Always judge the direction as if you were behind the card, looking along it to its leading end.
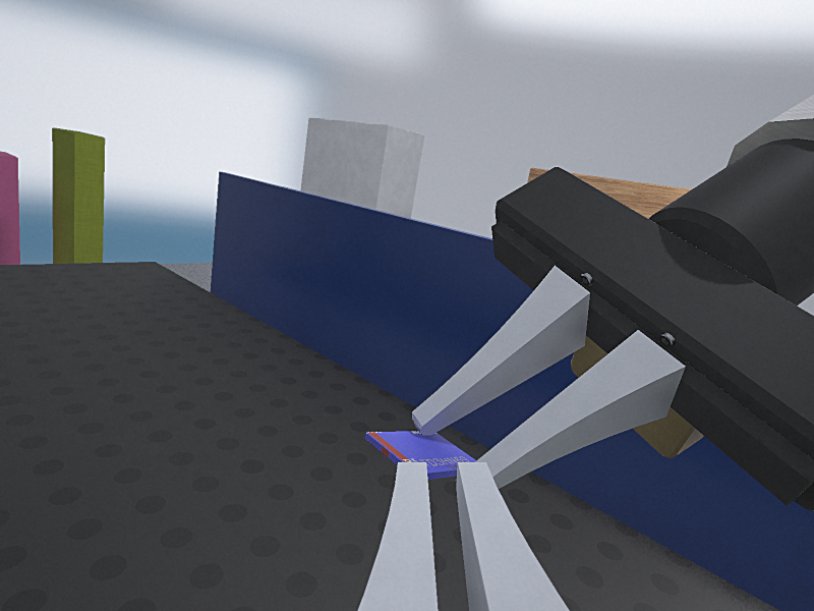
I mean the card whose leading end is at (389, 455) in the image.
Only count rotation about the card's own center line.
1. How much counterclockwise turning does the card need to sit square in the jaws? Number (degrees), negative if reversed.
19

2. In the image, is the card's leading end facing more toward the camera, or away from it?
toward

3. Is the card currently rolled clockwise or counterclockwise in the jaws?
clockwise
